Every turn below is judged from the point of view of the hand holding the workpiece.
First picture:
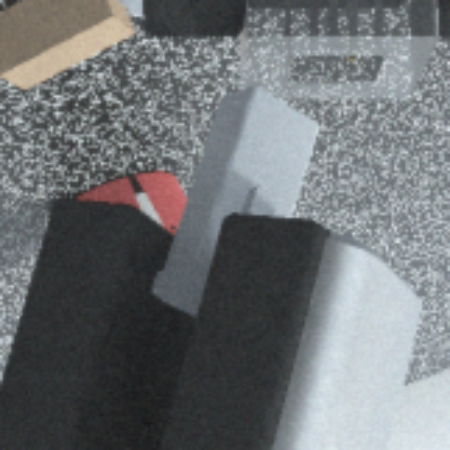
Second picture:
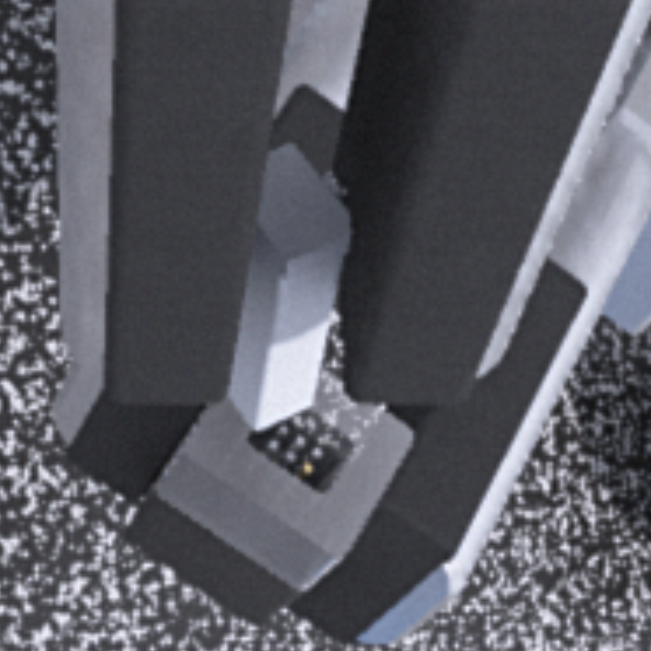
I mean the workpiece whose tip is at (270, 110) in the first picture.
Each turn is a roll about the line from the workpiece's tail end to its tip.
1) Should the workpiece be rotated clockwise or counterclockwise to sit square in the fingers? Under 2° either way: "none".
Clockwise

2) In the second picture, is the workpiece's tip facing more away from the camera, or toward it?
Away
